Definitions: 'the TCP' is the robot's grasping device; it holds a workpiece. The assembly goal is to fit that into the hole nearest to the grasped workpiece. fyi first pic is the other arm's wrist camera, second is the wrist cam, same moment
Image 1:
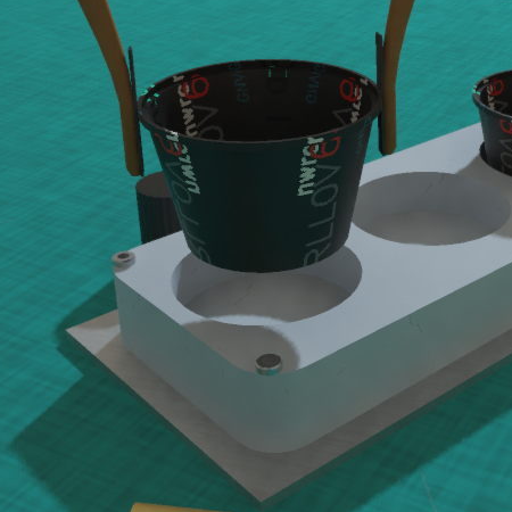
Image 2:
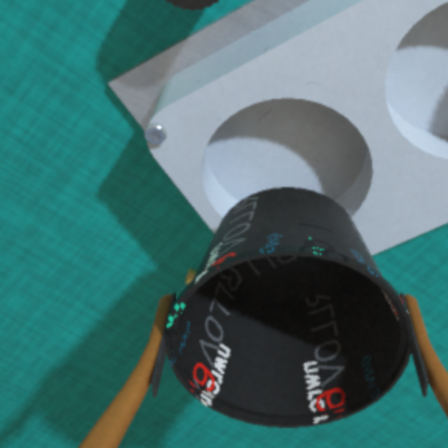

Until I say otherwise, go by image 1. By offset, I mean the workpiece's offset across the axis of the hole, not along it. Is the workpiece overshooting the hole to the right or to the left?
right

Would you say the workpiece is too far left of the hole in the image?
No

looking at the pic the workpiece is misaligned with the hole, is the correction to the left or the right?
to the left

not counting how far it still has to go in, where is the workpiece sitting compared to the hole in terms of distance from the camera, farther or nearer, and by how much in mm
nearer, 12.1 mm

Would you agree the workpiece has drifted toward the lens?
Yes
